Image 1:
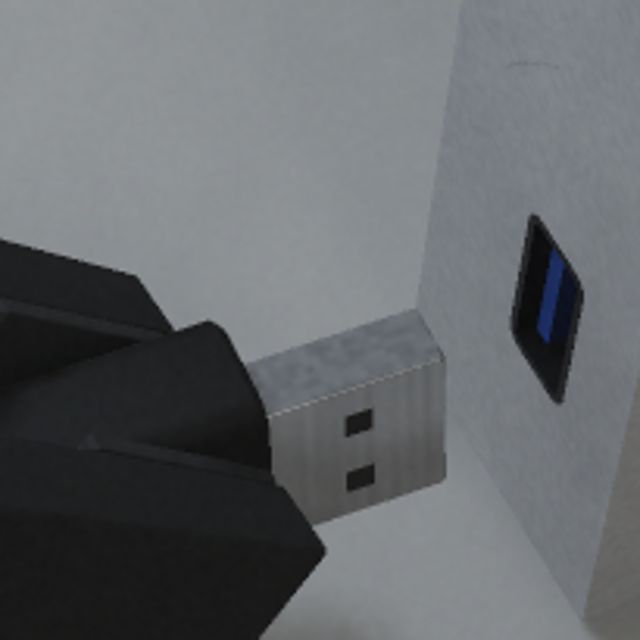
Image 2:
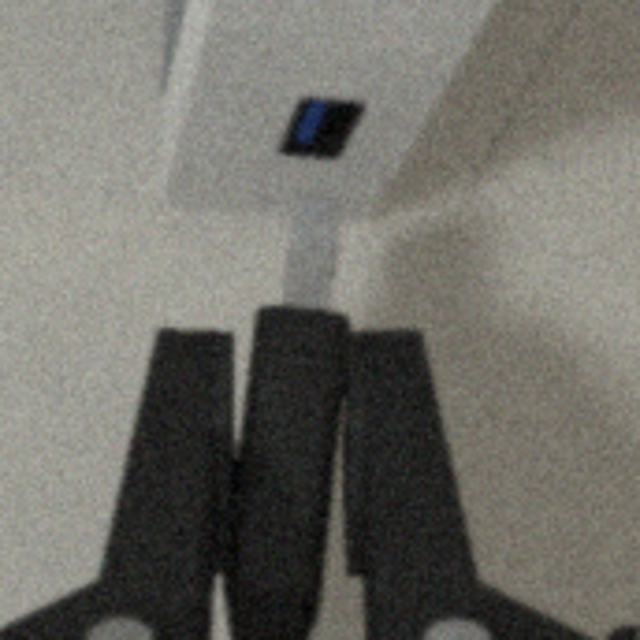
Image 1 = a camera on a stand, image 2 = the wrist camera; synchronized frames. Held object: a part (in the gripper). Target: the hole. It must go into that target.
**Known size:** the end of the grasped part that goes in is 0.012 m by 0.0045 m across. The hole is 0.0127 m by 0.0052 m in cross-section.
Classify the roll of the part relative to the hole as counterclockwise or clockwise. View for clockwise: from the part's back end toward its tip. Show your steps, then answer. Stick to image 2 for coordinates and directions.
Across its tip, its midline runs from x=294, y=215 to x=339, y=220
Matched to the hole, that would run from x=294, y=213 to x=339, y=221
So it's rolled about 9° counterclockwise
So: counterclockwise
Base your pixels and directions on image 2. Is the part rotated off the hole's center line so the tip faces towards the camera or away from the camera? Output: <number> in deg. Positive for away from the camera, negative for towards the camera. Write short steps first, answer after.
Tip at x=317, y=217
30 mm back along its center line: x=281, y=520
If it were straight, that would be at x=314, y=521
The difference has a component of 0.7 px away from the camera
At about 2.06 px/mm, that's 0.7 / 2.06 = 0.3 mm
Its back end leans asin(0.3 / 30) = 1° that way, so its tip points towards the camera
So: -1
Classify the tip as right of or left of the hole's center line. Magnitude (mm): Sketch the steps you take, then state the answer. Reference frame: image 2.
Tip at x=317, y=217, hole at x=320, y=129
Gap along the axis ≈ 7.8 mm
Pushed straight in, it lands at x=317, y=144
Its miss has a component of 2.7 px left
Scale that way ≈ 10.19 px/mm
Offset = 2.7 / 10.19 = 0.3 mm
So: left, 0.3 mm
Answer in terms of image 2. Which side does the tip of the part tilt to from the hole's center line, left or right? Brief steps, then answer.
Tip at x=317, y=217
30 mm back along its center line: x=281, y=520
If it were straight, that would be at x=314, y=521
The difference has a component of 32.8 px left
At about 10.87 px/mm, that's 32.8 / 10.87 = 3.0 mm
Its back end leans asin(3.0 / 30) = 6° that way, so its tip points right
So: right
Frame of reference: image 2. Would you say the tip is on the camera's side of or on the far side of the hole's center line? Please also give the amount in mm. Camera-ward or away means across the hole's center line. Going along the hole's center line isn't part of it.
far side, 3.7 mm
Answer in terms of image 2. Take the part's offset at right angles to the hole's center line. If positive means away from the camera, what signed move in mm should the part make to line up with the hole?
-3.7 mm
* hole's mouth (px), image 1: x=546, y=310
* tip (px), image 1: x=432, y=394
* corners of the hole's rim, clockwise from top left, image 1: x=536, y=219, x=579, y=286, x=556, y=398, x=515, y=333
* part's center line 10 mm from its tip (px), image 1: x=279, y=446
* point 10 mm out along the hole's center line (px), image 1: x=401, y=371
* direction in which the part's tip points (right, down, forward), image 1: [0.93, -0.31, 0.19]
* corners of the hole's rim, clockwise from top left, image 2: x=305, y=99, x=360, y=104, x=334, y=157, x=283, y=153
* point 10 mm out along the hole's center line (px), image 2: x=319, y=225
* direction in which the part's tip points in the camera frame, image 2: [0.10, -0.93, 0.35]
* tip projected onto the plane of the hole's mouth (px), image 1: x=543, y=347
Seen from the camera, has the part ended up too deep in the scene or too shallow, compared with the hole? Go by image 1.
Too deep
